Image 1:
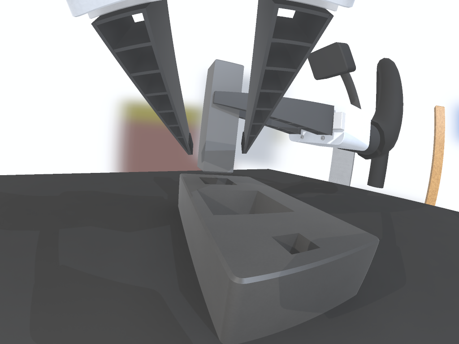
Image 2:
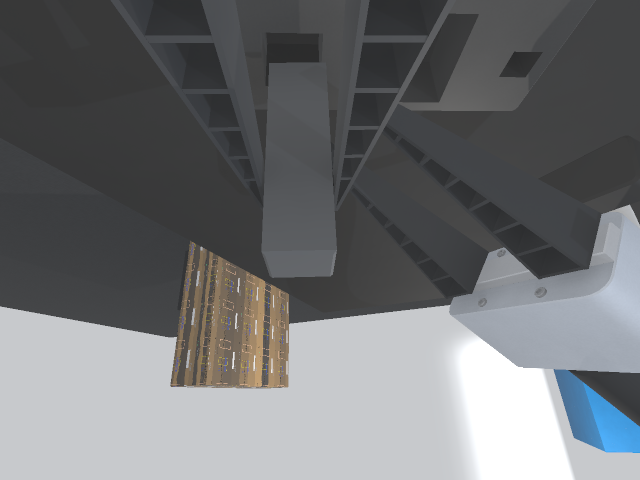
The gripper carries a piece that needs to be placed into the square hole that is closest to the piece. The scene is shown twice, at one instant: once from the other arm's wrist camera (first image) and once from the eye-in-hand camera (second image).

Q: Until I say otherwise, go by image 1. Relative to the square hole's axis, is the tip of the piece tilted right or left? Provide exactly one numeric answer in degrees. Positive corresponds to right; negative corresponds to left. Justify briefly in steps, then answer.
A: Tip at (214, 170)
50 mm back along its center line: (219, 113)
If it were straight, that would be at (219, 113)
The difference has a component of 0.0 px left
At about 1.16 px/mm, that's 0.0 / 1.16 = 0.0 mm
Its back end leans asin(0.0 / 50) = 0° that way
Answer: 0
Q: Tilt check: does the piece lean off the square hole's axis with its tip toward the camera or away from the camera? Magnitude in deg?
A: 0°
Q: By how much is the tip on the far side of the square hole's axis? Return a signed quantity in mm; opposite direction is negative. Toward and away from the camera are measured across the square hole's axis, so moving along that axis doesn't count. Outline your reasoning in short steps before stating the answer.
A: Image 1: tip at (214, 170), square hole at (217, 180)
Image 2: tip at (298, 84), square hole at (292, 61)
Let g be the gap along the axis, d the offset away from image 1's camera, and s the offset to the right in image 1
s ≈ -3.7 mm
In image 1 it looks 8.8 mm out along the axis: 0.98 g + 0.19 d = 8.8
In image 2 it looks 3.2 mm across the axis (right is positive): -0.97 d + 0.24 s = 3.2
Solving: g = 9.8 mm, d = -4.2 mm
Answer: -4.2
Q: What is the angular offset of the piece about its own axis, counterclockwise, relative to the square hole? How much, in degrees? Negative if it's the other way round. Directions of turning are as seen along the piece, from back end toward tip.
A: +1
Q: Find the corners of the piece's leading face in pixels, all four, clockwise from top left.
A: (198, 167), (222, 169), (231, 173), (204, 172)
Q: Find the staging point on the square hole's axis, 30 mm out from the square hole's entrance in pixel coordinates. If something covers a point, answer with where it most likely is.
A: (220, 147)
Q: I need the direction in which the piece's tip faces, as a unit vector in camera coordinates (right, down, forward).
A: [-0.10, 0.99, 0.14]
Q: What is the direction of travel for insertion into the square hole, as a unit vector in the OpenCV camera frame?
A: [-0.10, 0.99, 0.14]
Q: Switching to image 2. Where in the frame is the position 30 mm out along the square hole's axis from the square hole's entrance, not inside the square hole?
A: (292, 107)
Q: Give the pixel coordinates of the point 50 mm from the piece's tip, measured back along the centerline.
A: (299, 168)
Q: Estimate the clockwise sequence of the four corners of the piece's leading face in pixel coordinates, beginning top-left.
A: (272, 63), (323, 63), (321, 102), (276, 103)
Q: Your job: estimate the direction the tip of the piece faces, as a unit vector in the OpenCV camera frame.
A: [-0.03, -0.91, 0.42]
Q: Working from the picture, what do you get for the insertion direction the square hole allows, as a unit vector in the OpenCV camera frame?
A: [-0.03, -0.91, 0.42]
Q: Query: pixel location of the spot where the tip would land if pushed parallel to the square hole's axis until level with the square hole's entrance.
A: (298, 70)
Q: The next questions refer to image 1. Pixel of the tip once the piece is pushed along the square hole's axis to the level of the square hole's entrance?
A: (213, 181)
